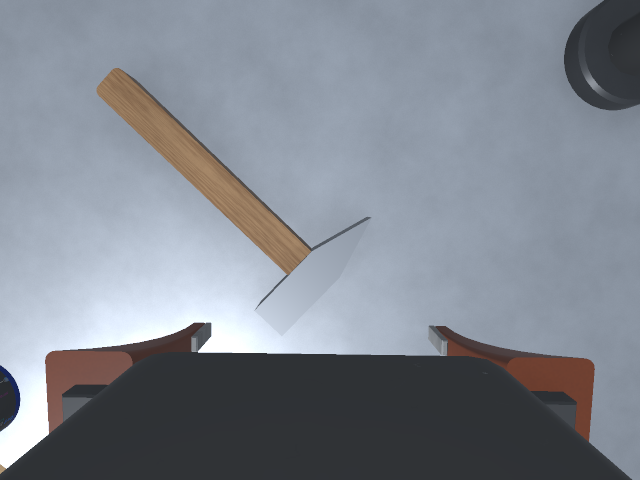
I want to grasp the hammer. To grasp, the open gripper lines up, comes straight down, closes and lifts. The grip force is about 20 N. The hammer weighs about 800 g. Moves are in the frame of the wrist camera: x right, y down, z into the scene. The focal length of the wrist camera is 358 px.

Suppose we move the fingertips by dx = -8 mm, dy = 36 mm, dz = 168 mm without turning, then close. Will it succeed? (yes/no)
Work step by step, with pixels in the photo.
Open fingertips: [259, 322] and [361, 324]
Their height above the table: 8 mm
Way in: clear.
The fingers overlap it by 23 mm from their tips.
They meet a corner or a slope.
That's too steep for friction to hold.
Answer: no
